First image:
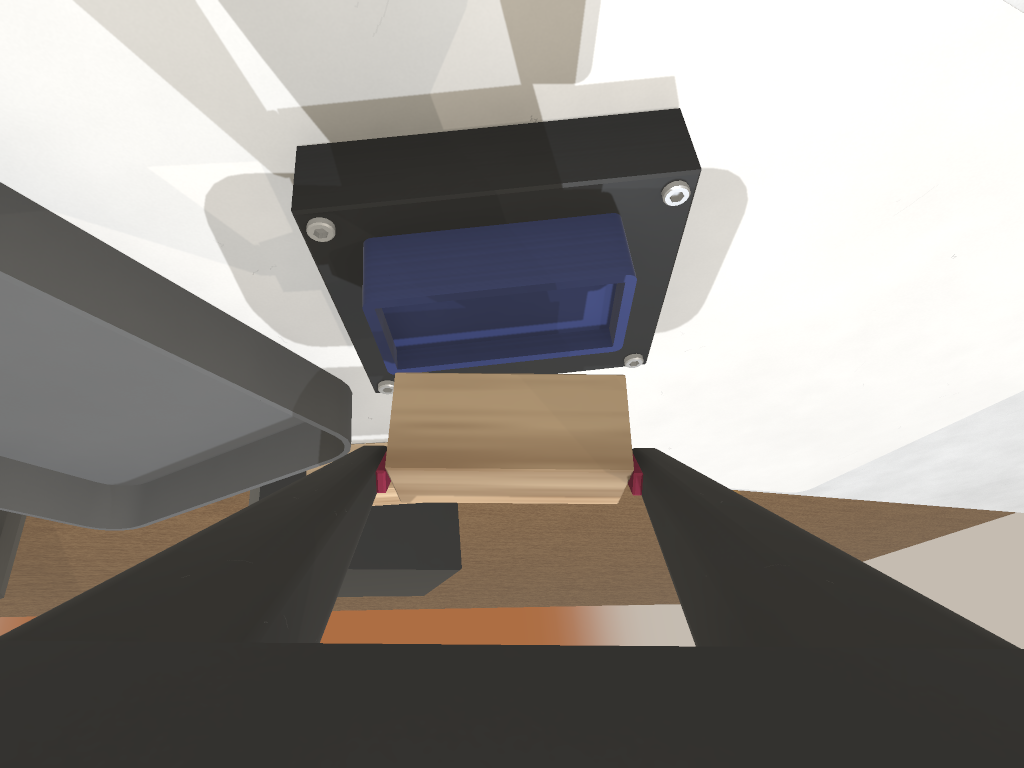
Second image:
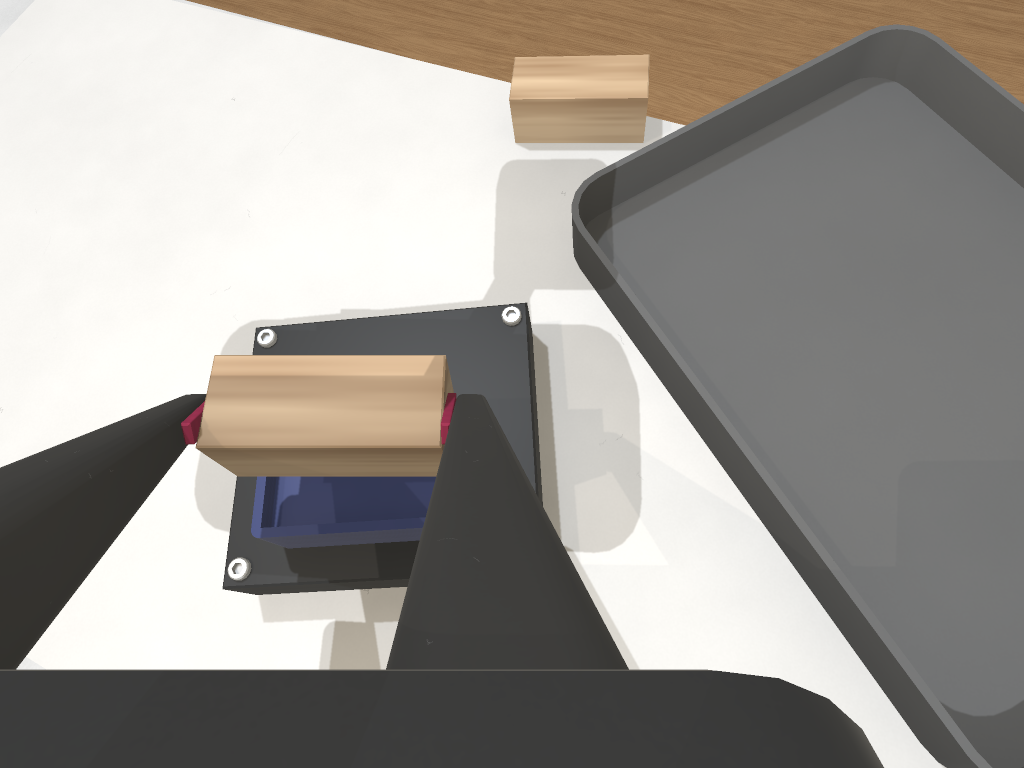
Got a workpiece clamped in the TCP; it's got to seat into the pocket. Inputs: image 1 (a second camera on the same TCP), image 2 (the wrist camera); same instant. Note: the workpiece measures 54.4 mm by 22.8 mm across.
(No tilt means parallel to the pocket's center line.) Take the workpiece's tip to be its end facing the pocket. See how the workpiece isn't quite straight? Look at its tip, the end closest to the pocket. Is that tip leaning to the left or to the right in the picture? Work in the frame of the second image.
Left

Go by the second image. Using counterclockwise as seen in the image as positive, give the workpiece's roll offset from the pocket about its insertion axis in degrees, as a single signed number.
-2

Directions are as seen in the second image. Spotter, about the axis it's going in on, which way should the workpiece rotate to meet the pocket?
Counterclockwise

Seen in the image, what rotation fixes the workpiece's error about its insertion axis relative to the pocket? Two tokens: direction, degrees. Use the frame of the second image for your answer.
anticlockwise 2

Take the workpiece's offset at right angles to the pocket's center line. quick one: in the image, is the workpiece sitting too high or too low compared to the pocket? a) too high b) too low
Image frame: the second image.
a
